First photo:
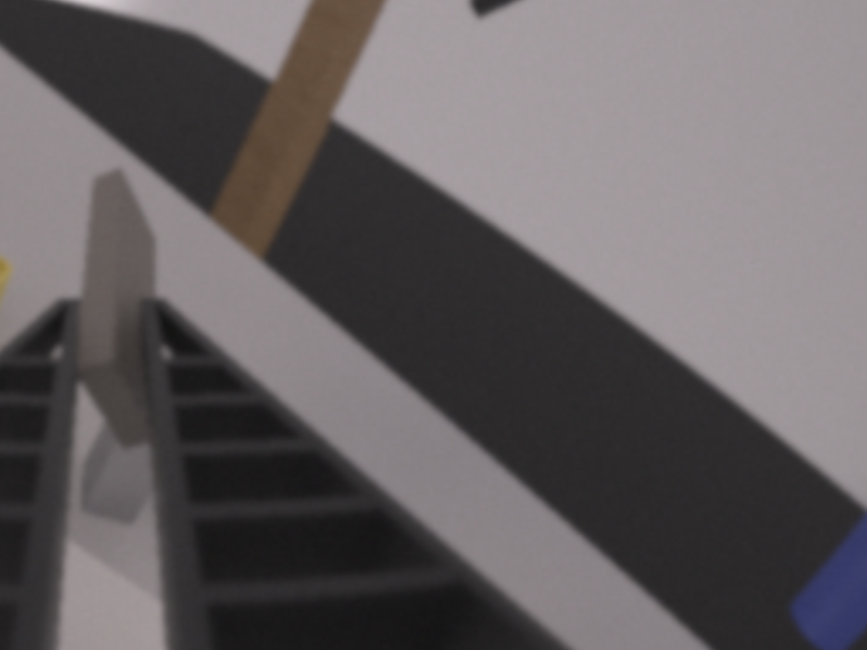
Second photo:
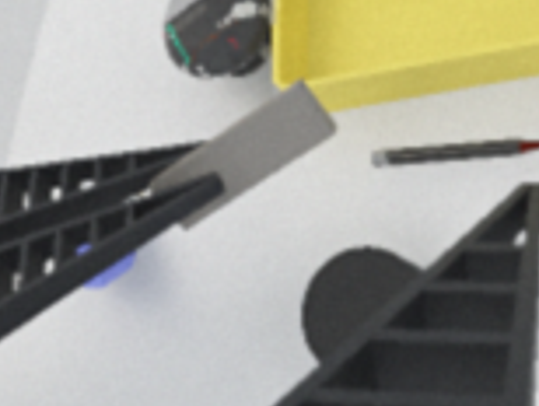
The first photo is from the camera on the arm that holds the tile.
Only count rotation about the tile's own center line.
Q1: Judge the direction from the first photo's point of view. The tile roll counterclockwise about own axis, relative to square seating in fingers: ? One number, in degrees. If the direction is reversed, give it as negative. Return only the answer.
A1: 24
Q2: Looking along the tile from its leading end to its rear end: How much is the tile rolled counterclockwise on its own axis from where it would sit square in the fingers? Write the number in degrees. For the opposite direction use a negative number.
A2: -24
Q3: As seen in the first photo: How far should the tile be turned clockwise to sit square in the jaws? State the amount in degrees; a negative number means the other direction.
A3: 24
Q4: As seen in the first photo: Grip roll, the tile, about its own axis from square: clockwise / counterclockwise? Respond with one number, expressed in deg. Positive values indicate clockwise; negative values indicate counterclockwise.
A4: -24
